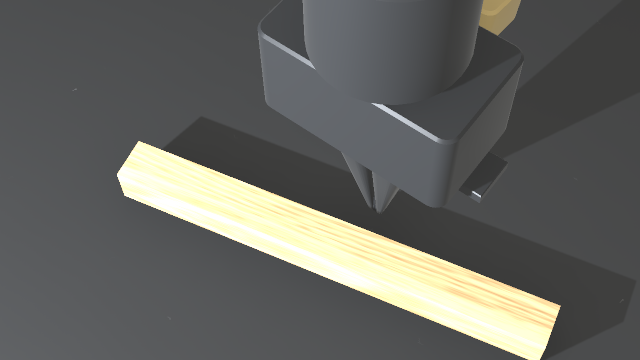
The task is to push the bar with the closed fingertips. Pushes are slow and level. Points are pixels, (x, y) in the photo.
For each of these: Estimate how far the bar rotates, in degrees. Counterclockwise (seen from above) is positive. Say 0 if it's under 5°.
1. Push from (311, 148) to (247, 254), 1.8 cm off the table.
18
